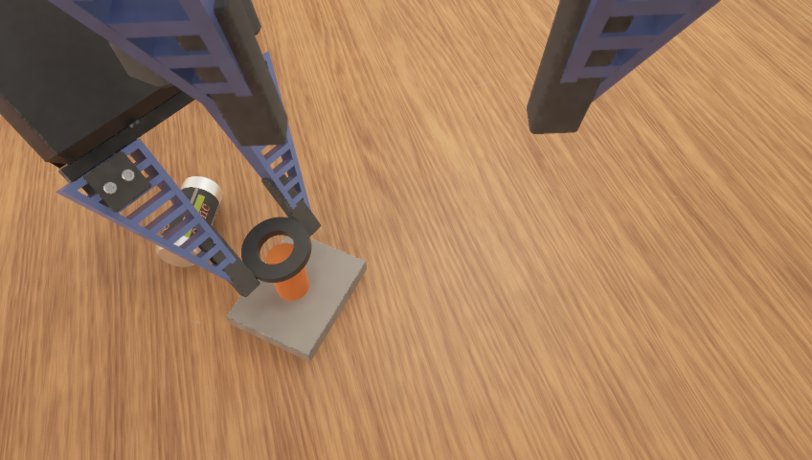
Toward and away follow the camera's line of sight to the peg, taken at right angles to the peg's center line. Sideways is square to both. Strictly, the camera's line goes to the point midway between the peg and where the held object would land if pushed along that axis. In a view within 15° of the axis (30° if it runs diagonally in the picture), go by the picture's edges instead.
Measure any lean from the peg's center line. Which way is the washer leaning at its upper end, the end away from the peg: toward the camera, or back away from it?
Toward the camera
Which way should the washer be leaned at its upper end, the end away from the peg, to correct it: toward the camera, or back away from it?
Back away from it
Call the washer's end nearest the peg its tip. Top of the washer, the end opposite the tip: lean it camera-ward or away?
Away
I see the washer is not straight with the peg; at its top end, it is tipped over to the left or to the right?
It is tipped to the left.
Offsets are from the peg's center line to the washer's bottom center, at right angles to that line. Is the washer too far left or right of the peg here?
left
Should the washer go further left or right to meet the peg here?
right
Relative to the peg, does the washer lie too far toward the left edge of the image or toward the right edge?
It lies too far toward the left edge.
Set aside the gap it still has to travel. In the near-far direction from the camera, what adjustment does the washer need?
Move it nearer the camera.
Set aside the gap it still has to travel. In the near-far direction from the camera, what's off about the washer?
It's too far from the camera.
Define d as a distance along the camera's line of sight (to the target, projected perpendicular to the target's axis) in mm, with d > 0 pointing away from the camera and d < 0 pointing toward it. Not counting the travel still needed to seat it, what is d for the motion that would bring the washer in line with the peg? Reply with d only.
-1
